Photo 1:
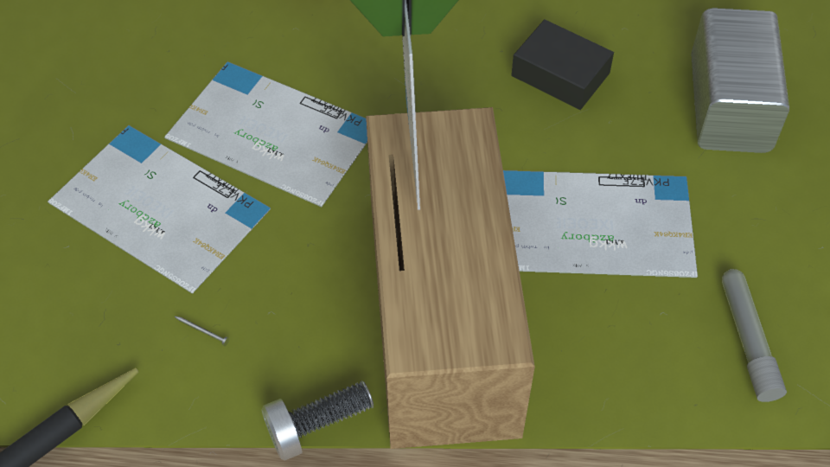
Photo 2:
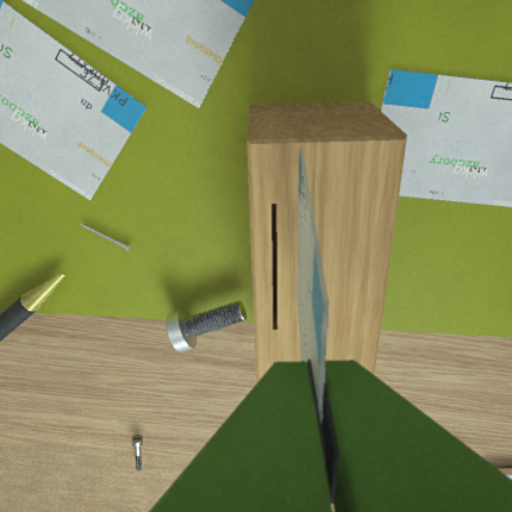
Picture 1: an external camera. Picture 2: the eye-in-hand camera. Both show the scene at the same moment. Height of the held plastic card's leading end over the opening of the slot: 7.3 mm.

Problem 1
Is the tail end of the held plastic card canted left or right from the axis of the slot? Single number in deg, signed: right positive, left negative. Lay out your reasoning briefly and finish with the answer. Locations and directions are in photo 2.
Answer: Tip at [299, 227]
50 mm back along its center line: [307, 312]
If it were straight, that would be at [313, 310]
The difference has a component of 6.1 px left
At about 4.0 px/mm, that's 6.1 / 4.0 = 1.5 mm
Its tail end leans asin(1.5 / 50) = 2° that way, so its tip points right
So: -2
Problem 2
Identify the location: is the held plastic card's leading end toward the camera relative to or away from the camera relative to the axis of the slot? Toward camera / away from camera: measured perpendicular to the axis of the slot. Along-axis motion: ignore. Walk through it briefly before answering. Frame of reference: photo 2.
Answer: Photo 2: tip at [299, 227], slot at [274, 271]
Photo 1: tip at [412, 153], slot at [396, 210]
Let g be the gap along the axis, d the offset away from photo 2's camera, and s the offset to the right in photo 2
s ≈ 10.4 mm
In photo 2 it looks -14.7 mm out along the axis: 0.5 g + 0.87 d - 0.05 s = -14.7
In photo 1 it looks 22.1 mm out along the axis: 0.58 g - 0.8 d + 0.12 s = 22.1
Solving: g = 7.5 mm, d = -20.6 mm
So: Toward
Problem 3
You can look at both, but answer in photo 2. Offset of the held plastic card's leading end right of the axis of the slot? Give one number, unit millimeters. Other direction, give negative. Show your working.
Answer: Tip at [299, 227], slot at [274, 271]
Gap along the axis ≈ 7.3 mm
Pushed straight in, it lands at [297, 218]
Its miss has a component of 28.3 px right
Scale that way ≈ 2.72 px/mm
Offset = 28.3 / 2.72 = 10.4 mm
So: 10.4
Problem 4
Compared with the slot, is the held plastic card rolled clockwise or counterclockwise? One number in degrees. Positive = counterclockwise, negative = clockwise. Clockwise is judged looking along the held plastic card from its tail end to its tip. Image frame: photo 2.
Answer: 0
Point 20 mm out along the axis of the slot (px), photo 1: [395, 179]
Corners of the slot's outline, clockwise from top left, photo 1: [388, 155], [393, 155], [404, 269], [399, 270]
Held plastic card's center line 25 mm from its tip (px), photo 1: [410, 112]
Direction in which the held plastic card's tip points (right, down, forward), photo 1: [0.04, 0.56, 0.83]
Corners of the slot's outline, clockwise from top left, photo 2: [271, 204], [276, 204], [277, 329], [272, 329]
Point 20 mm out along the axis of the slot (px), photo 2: [276, 300]
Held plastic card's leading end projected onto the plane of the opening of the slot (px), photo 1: [413, 164]
